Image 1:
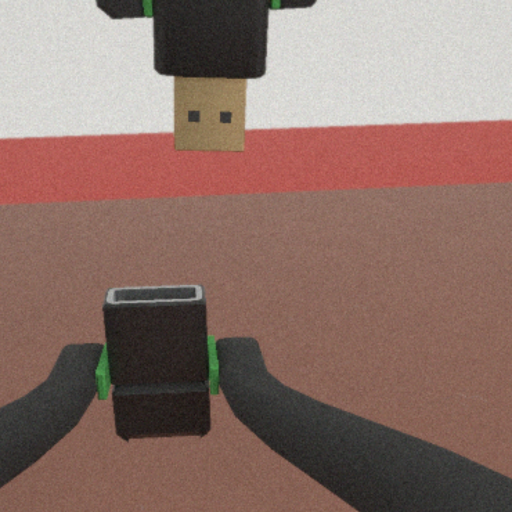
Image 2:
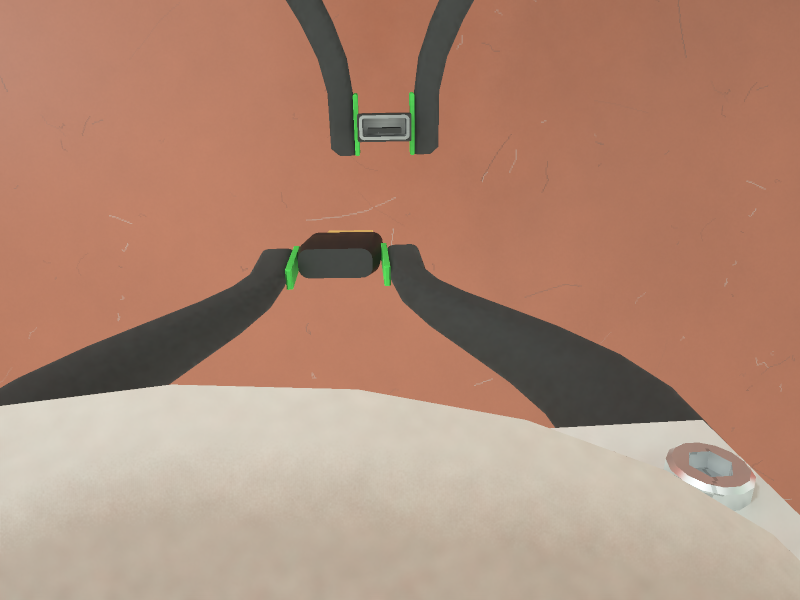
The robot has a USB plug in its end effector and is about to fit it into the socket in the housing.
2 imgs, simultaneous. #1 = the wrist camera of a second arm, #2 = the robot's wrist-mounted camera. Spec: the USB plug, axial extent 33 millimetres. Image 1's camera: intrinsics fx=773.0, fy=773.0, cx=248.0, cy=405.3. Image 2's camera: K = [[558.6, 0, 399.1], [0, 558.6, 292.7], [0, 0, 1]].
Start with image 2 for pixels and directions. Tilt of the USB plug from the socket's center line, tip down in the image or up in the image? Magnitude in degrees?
3° down
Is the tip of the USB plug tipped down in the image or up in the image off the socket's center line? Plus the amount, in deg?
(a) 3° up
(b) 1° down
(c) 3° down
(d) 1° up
c
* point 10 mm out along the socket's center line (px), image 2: [384, 128]
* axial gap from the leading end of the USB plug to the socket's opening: 16 mm
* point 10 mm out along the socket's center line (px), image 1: [150, 228]
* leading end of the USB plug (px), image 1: [208, 148]
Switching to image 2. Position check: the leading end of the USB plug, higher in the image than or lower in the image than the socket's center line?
lower
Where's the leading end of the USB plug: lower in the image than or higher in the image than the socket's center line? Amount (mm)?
28 mm lower
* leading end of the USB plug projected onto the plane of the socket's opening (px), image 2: [354, 226]
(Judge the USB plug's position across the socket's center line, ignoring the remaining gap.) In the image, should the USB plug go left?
No
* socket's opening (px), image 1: [154, 294]
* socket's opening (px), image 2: [384, 127]
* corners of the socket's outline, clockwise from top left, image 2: [361, 118], [406, 117], [406, 136], [362, 137]
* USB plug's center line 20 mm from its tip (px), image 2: [342, 252]
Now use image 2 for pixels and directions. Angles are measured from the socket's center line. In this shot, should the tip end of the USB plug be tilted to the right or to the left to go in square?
It should be tilted to the left.
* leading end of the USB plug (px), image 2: [351, 238]
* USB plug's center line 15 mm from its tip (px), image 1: [210, 54]
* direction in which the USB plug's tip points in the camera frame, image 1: [-0.04, 0.85, 0.53]
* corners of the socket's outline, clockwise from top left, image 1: [114, 290], [195, 287], [196, 298], [112, 301]
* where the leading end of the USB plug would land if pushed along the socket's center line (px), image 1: [211, 237]
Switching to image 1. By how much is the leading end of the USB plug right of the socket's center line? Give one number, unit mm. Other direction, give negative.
10
